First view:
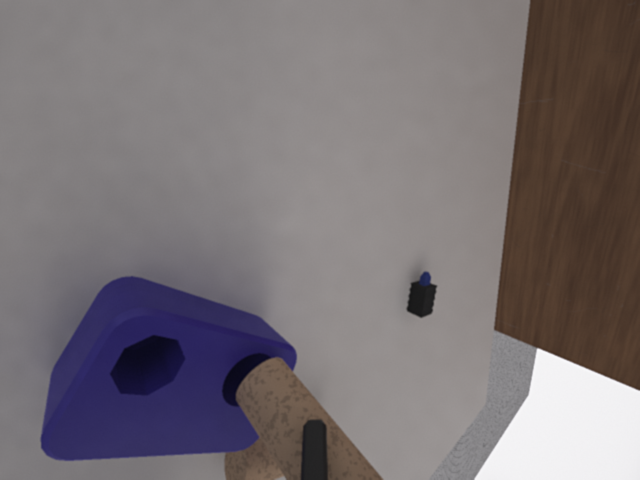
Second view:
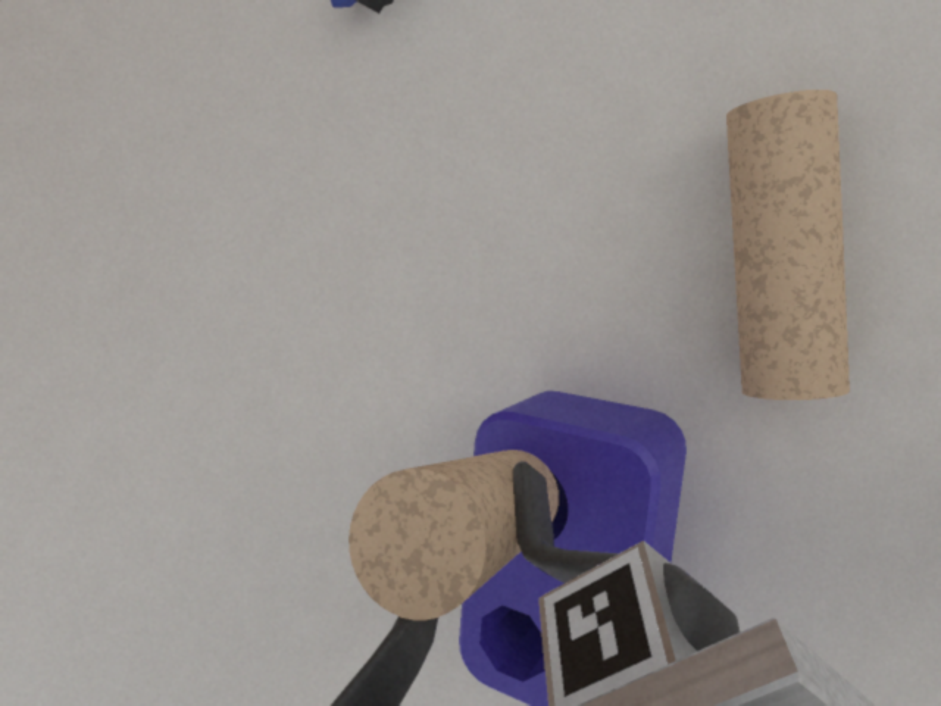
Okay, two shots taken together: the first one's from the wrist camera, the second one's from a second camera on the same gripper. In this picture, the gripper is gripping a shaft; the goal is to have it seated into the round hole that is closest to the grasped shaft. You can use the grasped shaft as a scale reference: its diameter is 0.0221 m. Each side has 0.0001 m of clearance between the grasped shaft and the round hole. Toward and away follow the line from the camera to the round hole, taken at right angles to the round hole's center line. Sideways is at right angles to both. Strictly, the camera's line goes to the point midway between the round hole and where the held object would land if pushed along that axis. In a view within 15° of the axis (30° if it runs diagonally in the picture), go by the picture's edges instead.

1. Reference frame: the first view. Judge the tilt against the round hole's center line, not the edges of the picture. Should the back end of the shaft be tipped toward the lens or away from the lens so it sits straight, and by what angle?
Toward the lens, 17°
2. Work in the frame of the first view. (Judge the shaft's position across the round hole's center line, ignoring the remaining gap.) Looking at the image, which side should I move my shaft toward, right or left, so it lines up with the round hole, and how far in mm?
Left, 3 mm
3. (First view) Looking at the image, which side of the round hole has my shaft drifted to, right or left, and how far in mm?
Right, 3 mm
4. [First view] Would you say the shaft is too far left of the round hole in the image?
No
